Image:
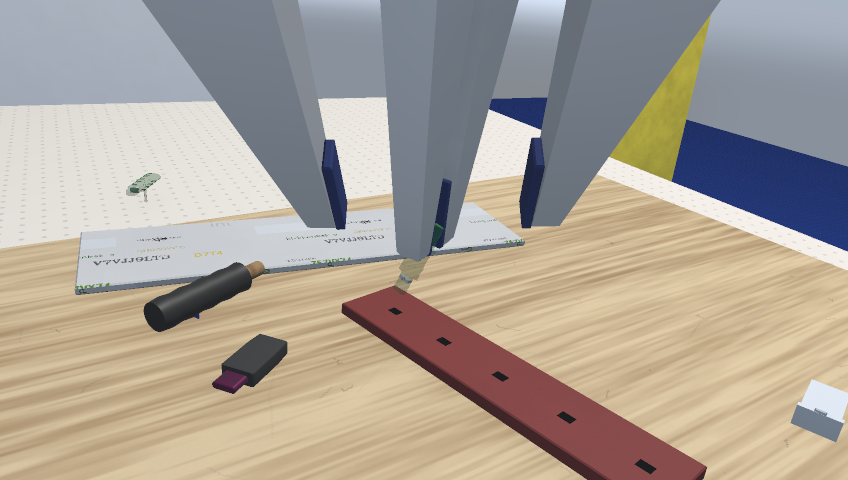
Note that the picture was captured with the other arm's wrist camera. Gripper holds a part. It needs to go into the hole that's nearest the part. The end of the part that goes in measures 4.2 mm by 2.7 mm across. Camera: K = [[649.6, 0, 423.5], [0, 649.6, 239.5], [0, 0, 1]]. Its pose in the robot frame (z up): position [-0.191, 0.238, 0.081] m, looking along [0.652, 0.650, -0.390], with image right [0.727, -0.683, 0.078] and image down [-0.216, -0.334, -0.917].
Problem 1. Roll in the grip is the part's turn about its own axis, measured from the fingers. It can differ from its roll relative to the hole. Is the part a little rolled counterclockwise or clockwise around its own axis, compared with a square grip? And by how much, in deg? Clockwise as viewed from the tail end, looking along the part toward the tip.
Unclear from this view: probably between 26 degrees clockwise and 14 degrees counterclockwise. I'd look again from closer, or from another side.
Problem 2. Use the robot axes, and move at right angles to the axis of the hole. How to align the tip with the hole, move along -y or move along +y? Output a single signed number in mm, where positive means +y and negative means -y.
1
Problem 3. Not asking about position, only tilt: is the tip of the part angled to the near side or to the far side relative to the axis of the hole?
Near side
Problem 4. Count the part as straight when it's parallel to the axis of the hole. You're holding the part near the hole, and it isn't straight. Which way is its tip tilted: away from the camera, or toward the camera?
toward
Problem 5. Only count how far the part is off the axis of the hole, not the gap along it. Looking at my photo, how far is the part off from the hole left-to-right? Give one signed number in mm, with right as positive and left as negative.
+1 mm
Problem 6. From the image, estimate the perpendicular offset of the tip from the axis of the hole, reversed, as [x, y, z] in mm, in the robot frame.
[-0.2, 1.0, 0.0]
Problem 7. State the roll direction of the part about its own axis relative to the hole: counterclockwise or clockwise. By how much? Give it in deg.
Can't tell exactly from this view: somewhere between 3 degrees clockwise and 37 degrees counterclockwise. A closer look or another angle would help.
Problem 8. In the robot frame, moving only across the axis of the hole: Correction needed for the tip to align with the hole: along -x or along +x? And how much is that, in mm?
0 mm
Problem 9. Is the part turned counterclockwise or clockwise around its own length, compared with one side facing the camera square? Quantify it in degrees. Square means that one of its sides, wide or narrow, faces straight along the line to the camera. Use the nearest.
Can't tell exactly from this view: probably between 55 degrees clockwise and 15 degrees clockwise. A closer look or another angle would help.
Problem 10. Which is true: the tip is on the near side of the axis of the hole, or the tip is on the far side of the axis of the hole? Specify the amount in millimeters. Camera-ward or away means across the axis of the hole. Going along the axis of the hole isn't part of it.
1 mm to the near side
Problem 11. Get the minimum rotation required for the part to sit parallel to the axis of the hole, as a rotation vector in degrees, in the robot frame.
[-10, -21, 0]
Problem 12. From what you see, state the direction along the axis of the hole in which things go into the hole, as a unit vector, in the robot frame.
[0.00, 0.00, -1.00]
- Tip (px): [399, 291]
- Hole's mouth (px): [395, 311]
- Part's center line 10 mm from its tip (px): [411, 267]
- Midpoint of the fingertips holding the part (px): [425, 248]
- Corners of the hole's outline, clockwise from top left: [387, 309], [394, 307], [402, 312], [396, 315]
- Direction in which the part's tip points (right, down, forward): [-0.44, 0.86, 0.24]
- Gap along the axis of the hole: 9 mm
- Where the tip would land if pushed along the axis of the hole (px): [397, 312]
